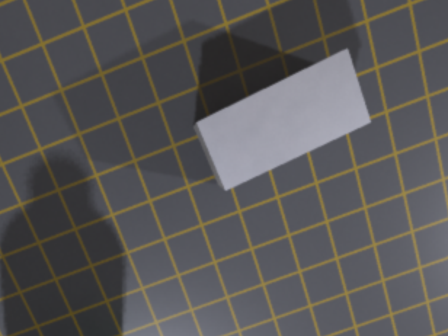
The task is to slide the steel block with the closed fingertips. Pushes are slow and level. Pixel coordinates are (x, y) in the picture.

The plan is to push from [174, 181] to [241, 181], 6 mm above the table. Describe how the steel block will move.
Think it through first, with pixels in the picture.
In the picture, it goes mostly right.
The center of mass is at [275, 124]. Projected to the push's height, it's at [269, 126].
The push's line passes below the center of mass.
Pushing right, below the center of mass, turns it counterclockwise.
Answer: It slides, and turns counterclockwise by about 20° (seen from above).
